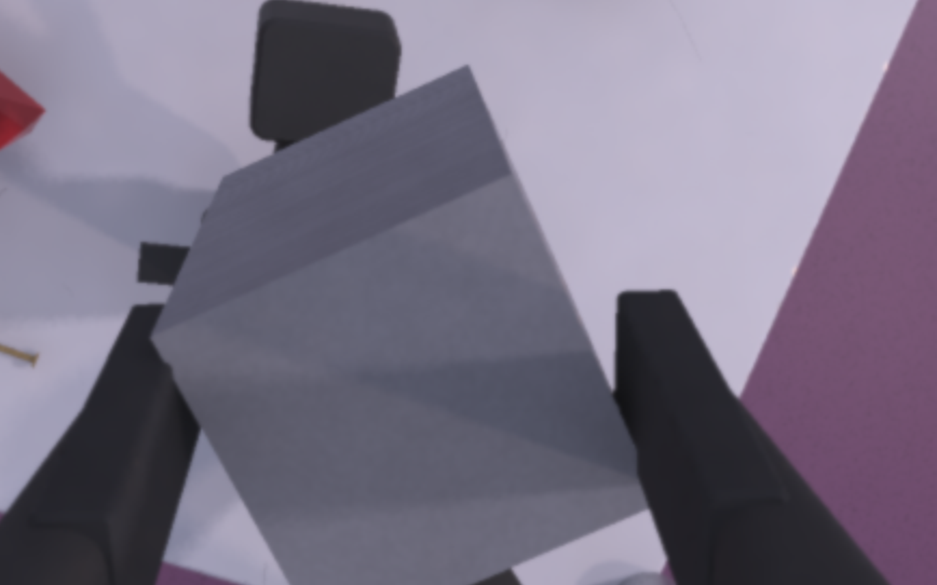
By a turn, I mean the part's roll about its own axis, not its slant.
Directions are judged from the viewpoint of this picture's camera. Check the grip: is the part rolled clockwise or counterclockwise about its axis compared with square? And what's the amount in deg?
Counterclockwise, 23°
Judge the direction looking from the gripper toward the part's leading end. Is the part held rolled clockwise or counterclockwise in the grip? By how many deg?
Counterclockwise, 23°
